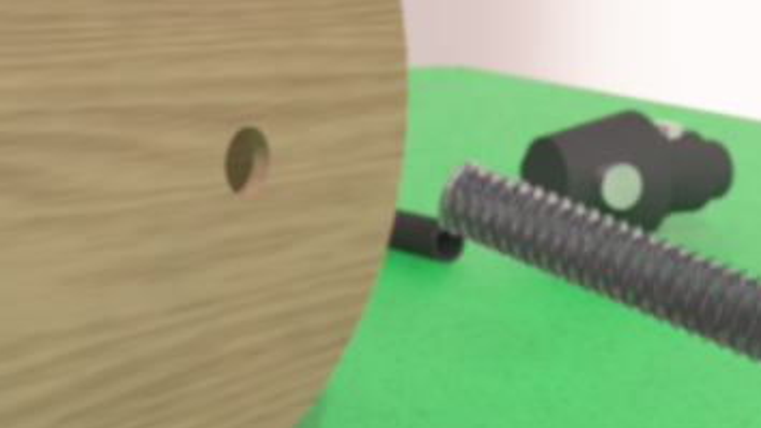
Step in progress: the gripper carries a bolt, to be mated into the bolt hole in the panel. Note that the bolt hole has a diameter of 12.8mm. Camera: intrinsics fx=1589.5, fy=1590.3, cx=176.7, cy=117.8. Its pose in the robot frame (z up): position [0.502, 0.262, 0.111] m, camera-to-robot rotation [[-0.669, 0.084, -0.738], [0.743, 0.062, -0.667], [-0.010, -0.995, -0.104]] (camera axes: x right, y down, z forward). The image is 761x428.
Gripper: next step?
Tilt the bolt's rear end 15° toward the top of the picture and 8° nearer to the camera, pivoting on its tip. Move the bolt 2 mm toward the top of the picture and 7 mm further from the camera. Then guide it straight in.

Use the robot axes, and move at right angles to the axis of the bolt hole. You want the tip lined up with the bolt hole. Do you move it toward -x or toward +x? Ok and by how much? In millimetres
7 mm -x

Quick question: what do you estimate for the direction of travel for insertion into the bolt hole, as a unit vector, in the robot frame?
[0.00, -1.00, 0.00]

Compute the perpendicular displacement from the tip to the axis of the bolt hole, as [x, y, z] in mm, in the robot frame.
[-7.0, 0.0, 0.5]

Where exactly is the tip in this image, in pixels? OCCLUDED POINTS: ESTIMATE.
(455, 194)

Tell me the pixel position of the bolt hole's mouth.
(247, 162)

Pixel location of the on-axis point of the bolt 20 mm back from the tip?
(571, 242)

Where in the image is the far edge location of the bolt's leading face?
(471, 194)

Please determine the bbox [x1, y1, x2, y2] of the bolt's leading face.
[436, 160, 475, 228]

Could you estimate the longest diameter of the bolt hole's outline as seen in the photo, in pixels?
71

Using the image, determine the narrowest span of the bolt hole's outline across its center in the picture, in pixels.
45

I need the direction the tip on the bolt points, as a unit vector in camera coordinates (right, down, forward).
[-0.77, -0.33, 0.55]

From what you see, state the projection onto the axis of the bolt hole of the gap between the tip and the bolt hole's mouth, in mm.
48

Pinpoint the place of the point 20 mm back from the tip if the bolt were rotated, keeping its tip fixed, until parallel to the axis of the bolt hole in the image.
(572, 207)

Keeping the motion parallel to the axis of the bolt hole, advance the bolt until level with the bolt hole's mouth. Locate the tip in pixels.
(222, 169)

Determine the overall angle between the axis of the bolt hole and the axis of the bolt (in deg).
17
